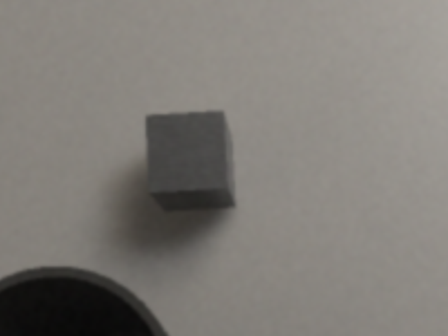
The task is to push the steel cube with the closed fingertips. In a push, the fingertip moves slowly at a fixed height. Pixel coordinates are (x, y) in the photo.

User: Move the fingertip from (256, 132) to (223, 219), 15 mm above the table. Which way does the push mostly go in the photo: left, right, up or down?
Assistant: down

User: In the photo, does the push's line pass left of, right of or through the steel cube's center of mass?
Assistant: Right of it

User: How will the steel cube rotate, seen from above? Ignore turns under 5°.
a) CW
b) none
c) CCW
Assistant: a
